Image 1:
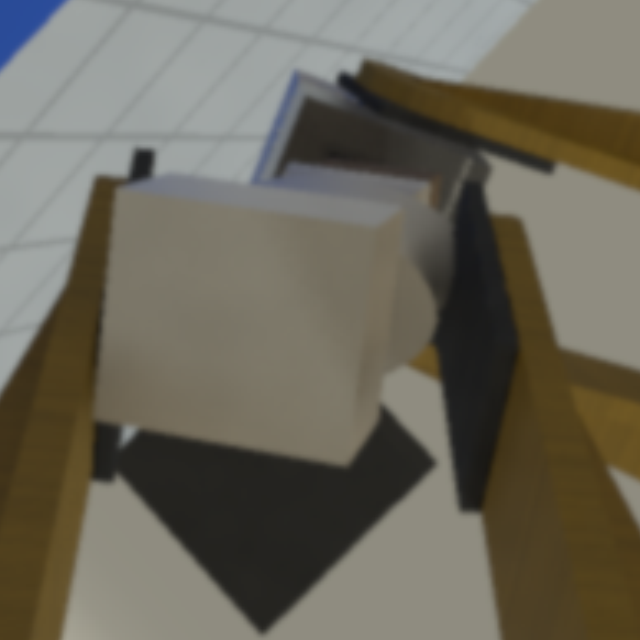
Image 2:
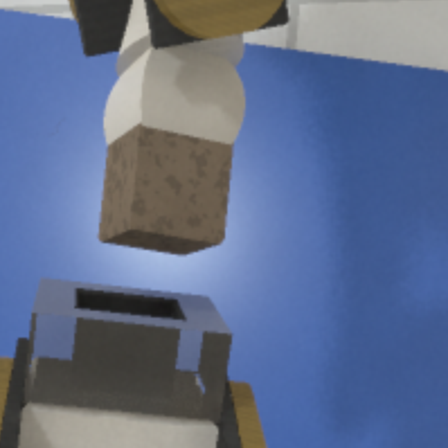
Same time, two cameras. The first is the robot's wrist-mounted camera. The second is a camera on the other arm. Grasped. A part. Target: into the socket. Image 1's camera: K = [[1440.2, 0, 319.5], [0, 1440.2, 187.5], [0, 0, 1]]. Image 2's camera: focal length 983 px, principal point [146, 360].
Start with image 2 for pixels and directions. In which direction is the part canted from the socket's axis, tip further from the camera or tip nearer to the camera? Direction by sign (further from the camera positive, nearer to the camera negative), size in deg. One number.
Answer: -17.6
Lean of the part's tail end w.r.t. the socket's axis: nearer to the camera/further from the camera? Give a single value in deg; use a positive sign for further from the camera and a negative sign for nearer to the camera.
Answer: 17.6
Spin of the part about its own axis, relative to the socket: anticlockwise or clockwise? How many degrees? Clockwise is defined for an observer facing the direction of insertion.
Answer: 15.5 deg anticlockwise
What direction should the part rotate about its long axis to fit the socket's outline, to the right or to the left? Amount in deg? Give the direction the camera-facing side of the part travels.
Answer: 15.5 deg left
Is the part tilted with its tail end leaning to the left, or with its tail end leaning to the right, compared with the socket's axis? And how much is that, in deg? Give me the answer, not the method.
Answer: 1.3 deg left
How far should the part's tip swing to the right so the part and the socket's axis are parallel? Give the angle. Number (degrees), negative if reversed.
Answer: -1.3
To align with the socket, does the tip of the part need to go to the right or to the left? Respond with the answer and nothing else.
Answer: left
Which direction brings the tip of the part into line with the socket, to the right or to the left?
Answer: left
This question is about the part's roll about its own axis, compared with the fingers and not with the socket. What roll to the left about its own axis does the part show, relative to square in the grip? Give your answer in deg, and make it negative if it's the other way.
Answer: 0.6
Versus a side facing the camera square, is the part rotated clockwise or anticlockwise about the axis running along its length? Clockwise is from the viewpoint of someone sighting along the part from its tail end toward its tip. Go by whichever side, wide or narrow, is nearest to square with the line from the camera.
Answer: anticlockwise
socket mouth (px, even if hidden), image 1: [361, 224]
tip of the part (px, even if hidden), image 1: [380, 219]
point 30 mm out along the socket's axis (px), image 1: [387, 287]
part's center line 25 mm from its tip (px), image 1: [341, 247]
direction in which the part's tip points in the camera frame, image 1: [0.21, -0.10, 0.97]
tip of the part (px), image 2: [158, 243]
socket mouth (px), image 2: [128, 303]
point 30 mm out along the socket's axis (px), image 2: [154, 96]
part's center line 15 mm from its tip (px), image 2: [169, 142]
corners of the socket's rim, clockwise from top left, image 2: [79, 289], [173, 299], [182, 319], [79, 308]
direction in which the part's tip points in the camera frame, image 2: [-0.10, 0.99, -0.06]
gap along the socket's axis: 9 mm
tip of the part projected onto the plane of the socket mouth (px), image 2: [150, 306]
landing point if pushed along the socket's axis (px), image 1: [372, 203]
